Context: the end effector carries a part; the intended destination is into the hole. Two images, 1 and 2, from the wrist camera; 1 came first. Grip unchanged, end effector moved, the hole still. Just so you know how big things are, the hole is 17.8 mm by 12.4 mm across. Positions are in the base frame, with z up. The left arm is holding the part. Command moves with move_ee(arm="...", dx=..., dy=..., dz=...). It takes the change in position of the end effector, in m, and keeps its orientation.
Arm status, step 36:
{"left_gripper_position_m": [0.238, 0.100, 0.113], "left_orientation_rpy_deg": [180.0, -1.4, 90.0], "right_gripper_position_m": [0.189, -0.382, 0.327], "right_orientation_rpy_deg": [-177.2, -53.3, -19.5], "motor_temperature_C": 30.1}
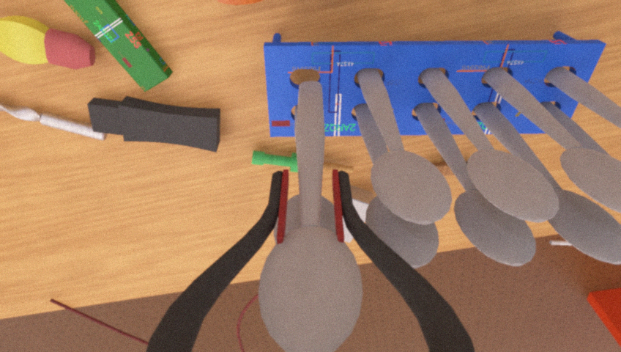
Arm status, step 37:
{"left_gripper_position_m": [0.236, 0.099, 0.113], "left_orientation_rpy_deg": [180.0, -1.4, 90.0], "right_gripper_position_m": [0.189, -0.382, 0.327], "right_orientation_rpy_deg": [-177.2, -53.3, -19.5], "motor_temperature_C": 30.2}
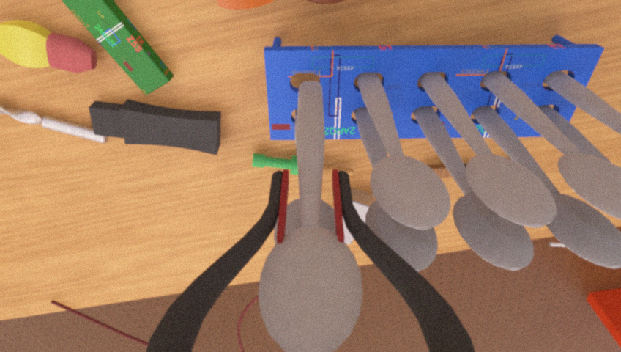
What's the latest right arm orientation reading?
[-177.2, -53.3, -19.5]
